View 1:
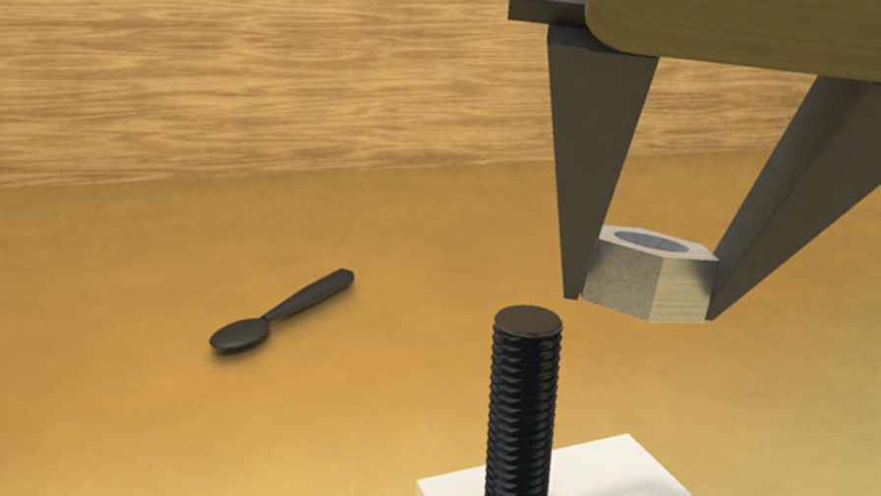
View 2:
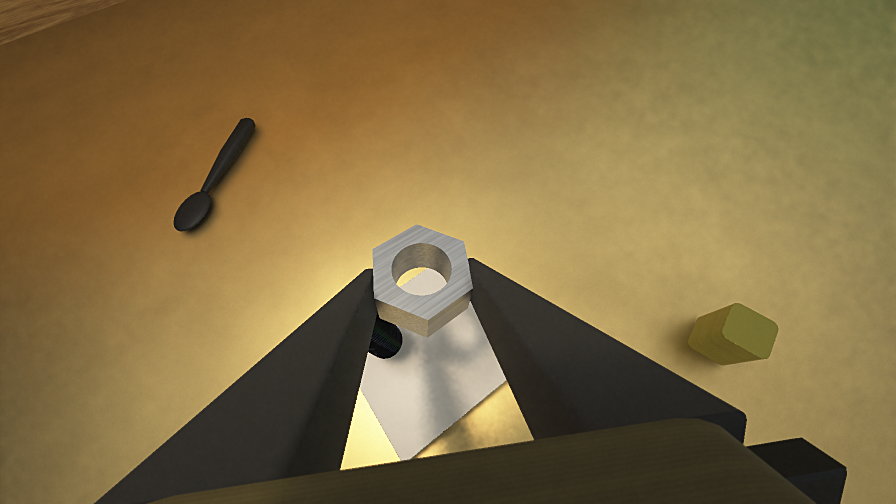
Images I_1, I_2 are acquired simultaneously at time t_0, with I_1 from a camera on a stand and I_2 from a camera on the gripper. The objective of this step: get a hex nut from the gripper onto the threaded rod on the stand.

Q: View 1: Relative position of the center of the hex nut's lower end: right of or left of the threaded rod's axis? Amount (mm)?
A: Right, 34.7 mm

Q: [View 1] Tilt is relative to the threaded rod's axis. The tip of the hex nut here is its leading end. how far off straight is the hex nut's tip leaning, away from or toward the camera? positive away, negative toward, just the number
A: -8°

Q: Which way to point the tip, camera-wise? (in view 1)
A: Away from the camera.

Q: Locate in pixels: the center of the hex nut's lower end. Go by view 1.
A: [636, 300]

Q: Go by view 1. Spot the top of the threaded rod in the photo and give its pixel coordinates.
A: [528, 318]

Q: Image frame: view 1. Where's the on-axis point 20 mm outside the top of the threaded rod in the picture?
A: [532, 262]

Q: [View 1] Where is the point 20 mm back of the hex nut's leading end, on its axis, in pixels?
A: [650, 242]

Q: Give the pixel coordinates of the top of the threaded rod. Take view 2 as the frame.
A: [350, 311]

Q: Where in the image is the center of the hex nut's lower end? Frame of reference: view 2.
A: [421, 290]

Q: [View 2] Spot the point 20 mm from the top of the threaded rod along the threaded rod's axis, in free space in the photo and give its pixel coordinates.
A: [335, 299]

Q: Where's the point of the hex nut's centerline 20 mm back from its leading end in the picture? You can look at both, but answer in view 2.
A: [421, 268]

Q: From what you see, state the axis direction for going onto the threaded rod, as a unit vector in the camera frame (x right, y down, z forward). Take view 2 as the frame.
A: [0.05, 0.42, 0.91]

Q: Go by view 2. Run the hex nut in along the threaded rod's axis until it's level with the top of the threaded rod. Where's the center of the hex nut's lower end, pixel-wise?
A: [423, 295]

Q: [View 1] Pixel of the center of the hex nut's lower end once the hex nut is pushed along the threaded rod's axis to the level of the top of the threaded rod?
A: [633, 323]

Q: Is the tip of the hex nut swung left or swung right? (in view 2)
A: It's swung left.

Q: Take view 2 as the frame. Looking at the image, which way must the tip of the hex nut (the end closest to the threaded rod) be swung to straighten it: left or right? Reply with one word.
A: right

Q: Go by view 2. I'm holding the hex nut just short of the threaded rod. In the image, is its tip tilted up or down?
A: Down

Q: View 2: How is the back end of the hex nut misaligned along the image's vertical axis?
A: Tilted up
